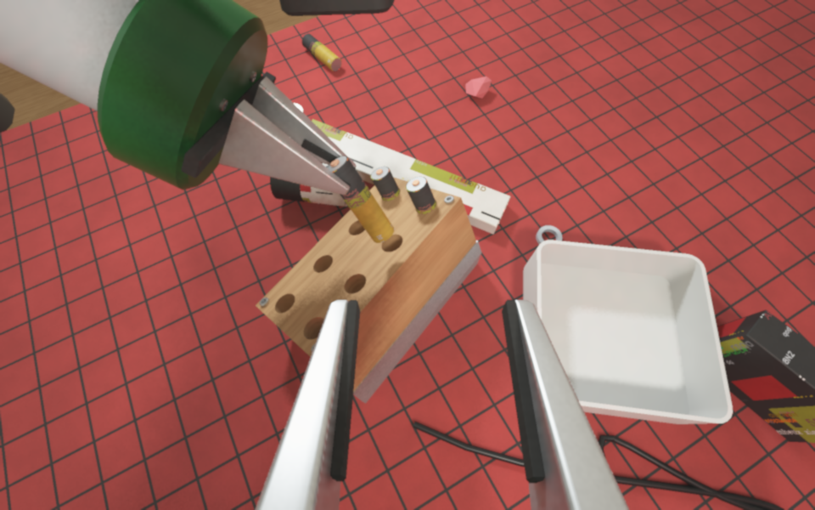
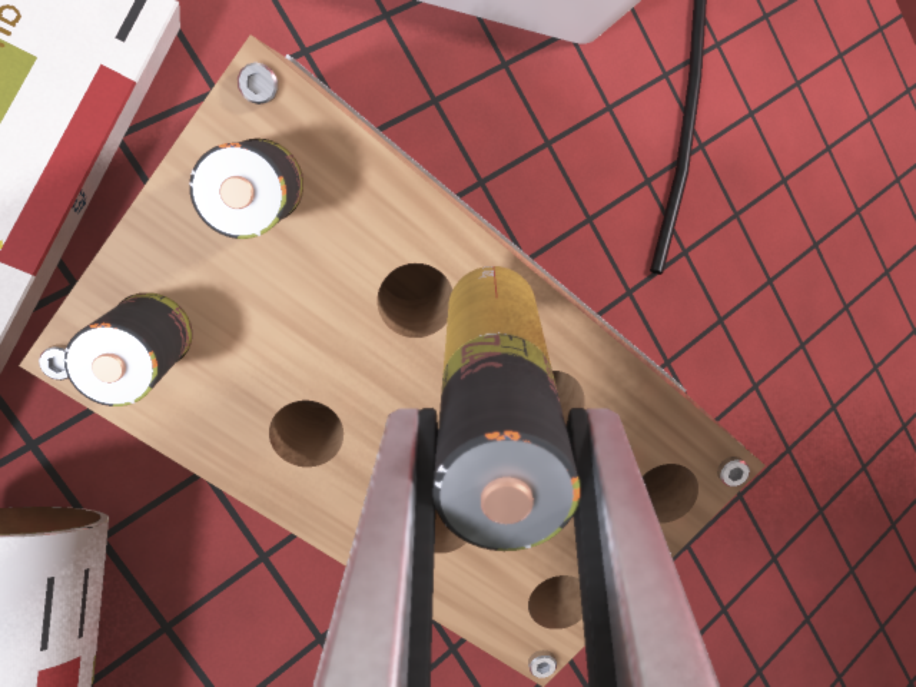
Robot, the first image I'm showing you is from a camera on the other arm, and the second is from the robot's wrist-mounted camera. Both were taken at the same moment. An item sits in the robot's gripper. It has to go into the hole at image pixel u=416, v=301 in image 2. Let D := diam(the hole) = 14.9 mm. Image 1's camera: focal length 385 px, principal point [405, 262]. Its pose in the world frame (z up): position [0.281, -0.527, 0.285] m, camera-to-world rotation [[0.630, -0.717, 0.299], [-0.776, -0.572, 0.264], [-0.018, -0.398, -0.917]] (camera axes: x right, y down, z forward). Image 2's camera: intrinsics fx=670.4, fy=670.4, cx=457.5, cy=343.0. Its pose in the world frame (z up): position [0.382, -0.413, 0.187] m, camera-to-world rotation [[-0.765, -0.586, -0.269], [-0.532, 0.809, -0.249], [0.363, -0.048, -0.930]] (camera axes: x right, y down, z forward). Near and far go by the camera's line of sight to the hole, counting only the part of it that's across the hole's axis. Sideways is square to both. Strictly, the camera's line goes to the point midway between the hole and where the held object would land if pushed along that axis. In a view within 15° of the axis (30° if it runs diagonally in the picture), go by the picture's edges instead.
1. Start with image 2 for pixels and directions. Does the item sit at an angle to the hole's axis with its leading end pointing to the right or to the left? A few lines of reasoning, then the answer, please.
Leading end at [492, 306]
50 mm back along its center line: [506, 496]
If it were straight, that would be at [568, 442]
The difference has a component of 58.9 px to the left
At about 10.33 px/mm, that's 58.9 / 10.33 = 5.7 mm
Its back end leans asin(5.7 / 50) = 7° that way, so its leading end points to the right
So: right

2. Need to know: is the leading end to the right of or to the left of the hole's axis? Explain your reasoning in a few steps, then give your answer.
Leading end at [492, 306], hole at [416, 301]
Gap along the axis ≈ 19.9 mm
Pushed straight in, it lands at [477, 280]
Its miss has a component of 61.2 px to the right
Scale that way ≈ 5.17 px/mm
Offset = 61.2 / 5.17 = 11.8 mm
So: right

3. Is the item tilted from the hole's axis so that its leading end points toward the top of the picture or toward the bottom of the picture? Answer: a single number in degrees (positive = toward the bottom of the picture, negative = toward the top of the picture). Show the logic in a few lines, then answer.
Leading end at [492, 306]
50 mm back along its center line: [506, 496]
If it were straight, that would be at [568, 442]
The difference has a component of 54.5 px toward the bottom of the picture
At about 9.36 px/mm, that's 54.5 / 9.36 = 5.8 mm
Its back end leans asin(5.8 / 50) = 7° that way, so its leading end points toward the top of the picture
So: -7

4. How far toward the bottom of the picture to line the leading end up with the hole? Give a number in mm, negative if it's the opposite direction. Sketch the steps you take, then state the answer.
Leading end at [492, 306], hole at [416, 301]
Gap along the axis ≈ 19.9 mm
Pushed straight in, it lands at [477, 280]
Its miss has a component of 19.5 px toward the top of the picture
Scale that way ≈ 5.06 px/mm
Offset = 19.5 / 5.06 = 3.9 mm
So: 3.9
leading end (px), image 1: [383, 234]
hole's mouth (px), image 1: [392, 243]
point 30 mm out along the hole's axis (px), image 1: [372, 210]
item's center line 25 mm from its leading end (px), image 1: [361, 202]
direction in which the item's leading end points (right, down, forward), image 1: [0.45, 0.66, 0.60]
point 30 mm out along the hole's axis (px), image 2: [423, 350]
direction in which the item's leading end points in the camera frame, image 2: [0.02, -0.42, 0.91]
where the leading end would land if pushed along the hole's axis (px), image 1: [396, 255]
